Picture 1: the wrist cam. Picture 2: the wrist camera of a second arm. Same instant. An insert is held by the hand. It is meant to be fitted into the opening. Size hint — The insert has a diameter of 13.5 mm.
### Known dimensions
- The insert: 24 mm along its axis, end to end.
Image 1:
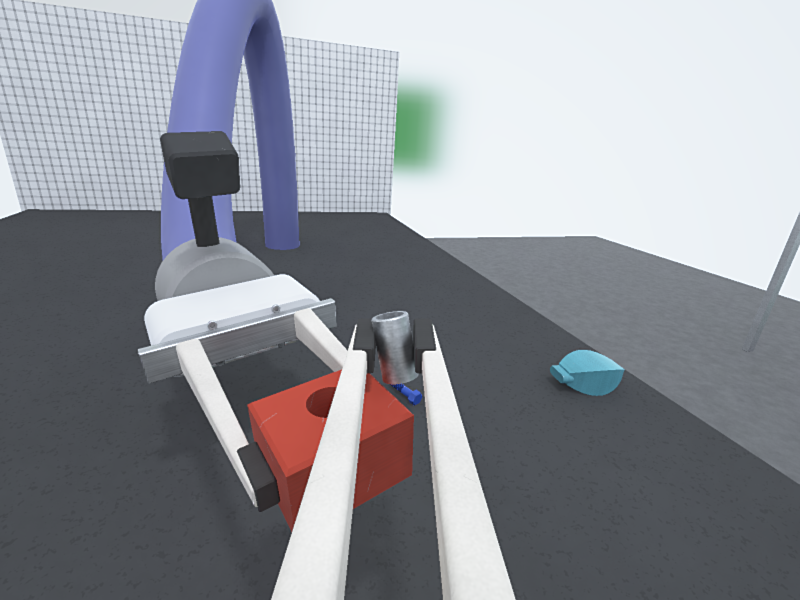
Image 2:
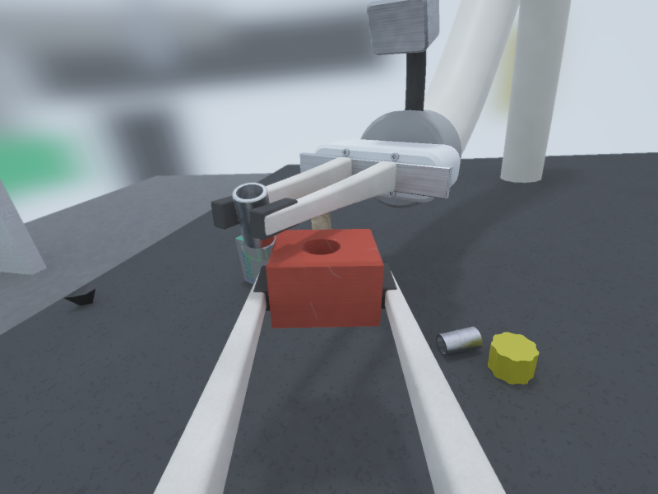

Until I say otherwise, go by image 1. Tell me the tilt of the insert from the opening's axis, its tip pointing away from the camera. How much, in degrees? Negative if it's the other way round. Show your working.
If it were straight, the insert would be seen about 54° from end-on
It's seen about 70° from end-on
Its back end leans 70 - 54 = 16° away from the camera, so its tip points toward the camera
=> -16
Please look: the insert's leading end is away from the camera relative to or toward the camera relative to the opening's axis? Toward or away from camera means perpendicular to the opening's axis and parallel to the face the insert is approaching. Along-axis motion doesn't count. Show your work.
Image 1: tip at [400, 377], opening at [329, 401]
Image 2: tip at [259, 237], opening at [321, 246]
Let g be the gap along the axis, d the offset away from image 1's camera, and s the offset to the right in image 1
s ≈ 25.6 mm
In image 1 it looks 5.6 mm out along the axis: 0.78 g + 0.63 d - 0.07 s = 5.6
In image 2 it looks 4.2 mm out along the axis: 0.91 g - 0.35 d + 0.2 s = 4.2
Solving: g = 2.4 mm, d = 8.8 mm
=> away
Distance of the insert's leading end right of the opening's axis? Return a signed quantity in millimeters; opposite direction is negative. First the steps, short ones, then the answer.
Tip at [400, 377], opening at [329, 401]
Gap along the axis ≈ 2.3 mm
Pushed straight in, it lands at [400, 382]
Its miss has a component of 71.2 px right
Scale that way ≈ 2.78 px/mm
Offset = 71.2 / 2.78 = 25.6 mm
=> +25.6
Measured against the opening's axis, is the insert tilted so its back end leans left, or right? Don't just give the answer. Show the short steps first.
Tip at [400, 377]
20 mm back along its center line: [391, 325]
If it were straight, that would be at [401, 330]
The difference has a component of 8.3 px left
At about 2.79 px/mm, that's 8.3 / 2.79 = 3.0 mm
Its back end leans asin(3.0 / 20) = 9° that way, so its tip points right
=> left
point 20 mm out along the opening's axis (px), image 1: [325, 353]
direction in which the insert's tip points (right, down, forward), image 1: [0.17, 0.97, 0.17]
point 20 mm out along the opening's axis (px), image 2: [320, 200]
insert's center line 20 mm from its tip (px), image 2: [251, 199]
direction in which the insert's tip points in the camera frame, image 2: [0.01, 0.73, 0.68]
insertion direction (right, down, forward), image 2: [0.01, 0.91, 0.41]
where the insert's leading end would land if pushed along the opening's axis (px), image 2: [259, 242]
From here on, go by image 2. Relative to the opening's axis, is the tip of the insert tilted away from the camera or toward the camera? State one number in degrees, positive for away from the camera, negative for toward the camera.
+19
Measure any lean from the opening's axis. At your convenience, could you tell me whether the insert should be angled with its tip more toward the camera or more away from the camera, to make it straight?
Toward
